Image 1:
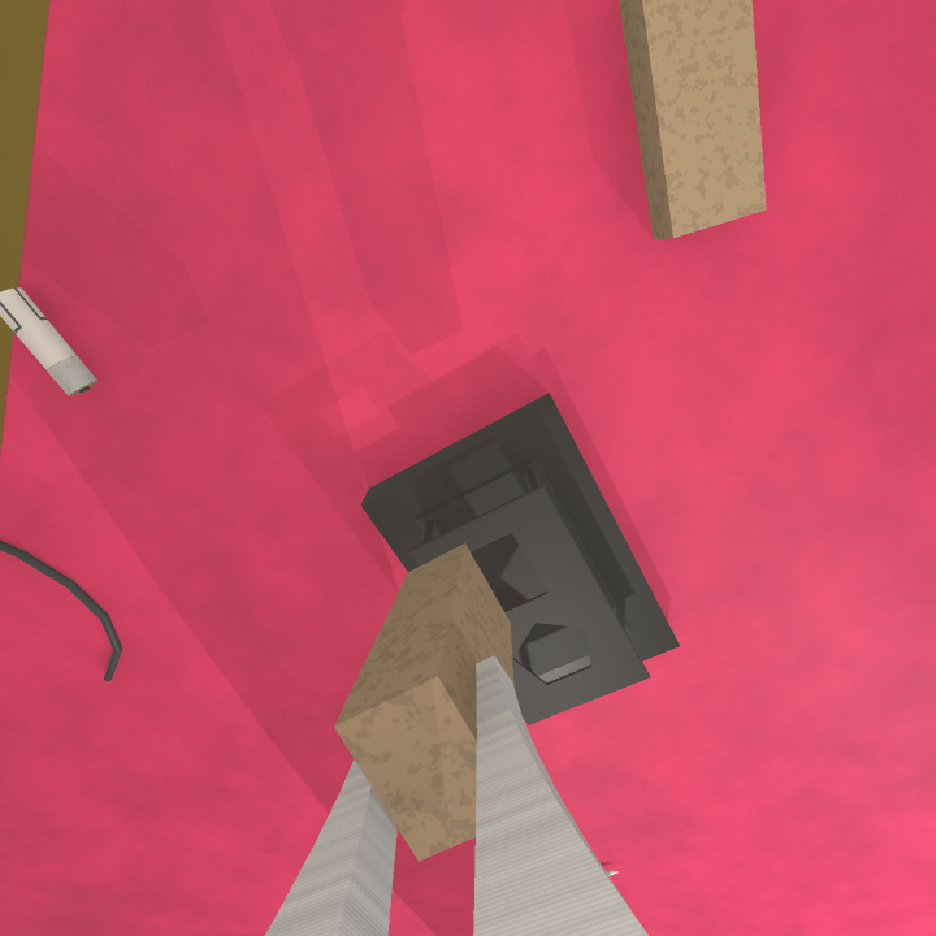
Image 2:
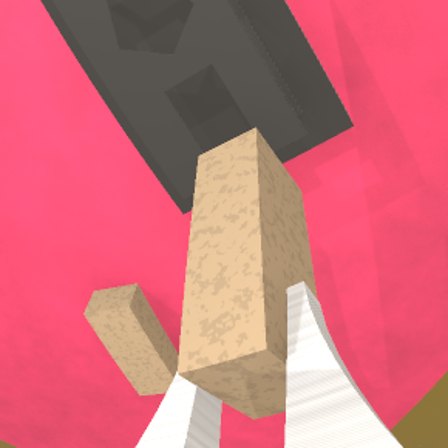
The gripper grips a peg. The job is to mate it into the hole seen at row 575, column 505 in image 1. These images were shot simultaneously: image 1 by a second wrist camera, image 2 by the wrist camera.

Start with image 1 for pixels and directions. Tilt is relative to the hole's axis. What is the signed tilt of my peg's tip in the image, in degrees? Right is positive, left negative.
2°

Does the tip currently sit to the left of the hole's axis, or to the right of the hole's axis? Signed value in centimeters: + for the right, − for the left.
-1.94

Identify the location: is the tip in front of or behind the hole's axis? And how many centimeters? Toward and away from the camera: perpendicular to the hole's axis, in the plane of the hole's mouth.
in front, 1.41 cm

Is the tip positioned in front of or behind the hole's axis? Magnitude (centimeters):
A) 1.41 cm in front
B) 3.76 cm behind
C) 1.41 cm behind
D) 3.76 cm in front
A

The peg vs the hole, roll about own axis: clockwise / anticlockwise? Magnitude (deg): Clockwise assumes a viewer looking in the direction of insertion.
0°

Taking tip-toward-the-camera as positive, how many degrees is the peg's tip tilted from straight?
-13 degrees

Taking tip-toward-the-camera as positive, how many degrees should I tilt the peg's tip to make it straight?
13 degrees
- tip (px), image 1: (459, 597)
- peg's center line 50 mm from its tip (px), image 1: (446, 669)
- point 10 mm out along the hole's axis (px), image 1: (506, 588)
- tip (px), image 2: (251, 174)
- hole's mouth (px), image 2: (209, 112)
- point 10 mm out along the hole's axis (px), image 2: (206, 119)
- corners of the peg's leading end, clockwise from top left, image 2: (198, 156), (255, 127), (301, 190), (247, 214)
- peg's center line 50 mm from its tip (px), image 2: (254, 275)
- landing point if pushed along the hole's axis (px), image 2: (253, 139)
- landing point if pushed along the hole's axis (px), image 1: (461, 549)

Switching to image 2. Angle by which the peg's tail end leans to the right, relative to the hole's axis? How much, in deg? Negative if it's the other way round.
5

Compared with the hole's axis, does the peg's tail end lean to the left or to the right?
right

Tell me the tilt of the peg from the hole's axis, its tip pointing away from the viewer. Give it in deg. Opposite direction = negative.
-12
